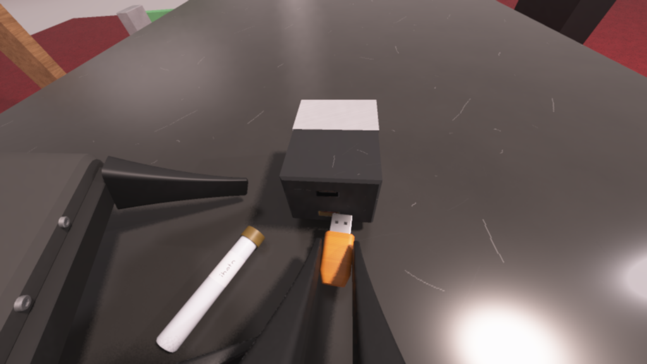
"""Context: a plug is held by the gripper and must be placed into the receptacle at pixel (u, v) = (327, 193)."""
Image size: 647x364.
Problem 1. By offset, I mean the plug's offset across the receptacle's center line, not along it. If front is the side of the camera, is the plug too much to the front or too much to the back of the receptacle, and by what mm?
Too much to the back, 18.8 mm.

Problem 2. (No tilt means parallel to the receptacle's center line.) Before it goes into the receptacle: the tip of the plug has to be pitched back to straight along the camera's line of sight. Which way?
Away from the lens

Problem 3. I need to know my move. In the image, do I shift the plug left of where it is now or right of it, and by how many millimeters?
Left of it, 9.6 mm

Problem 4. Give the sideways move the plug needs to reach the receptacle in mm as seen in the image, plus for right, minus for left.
-9.6 mm

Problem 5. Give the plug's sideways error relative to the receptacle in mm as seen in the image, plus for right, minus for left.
+9.6 mm

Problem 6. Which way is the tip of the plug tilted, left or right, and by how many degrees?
Right, 4 degrees
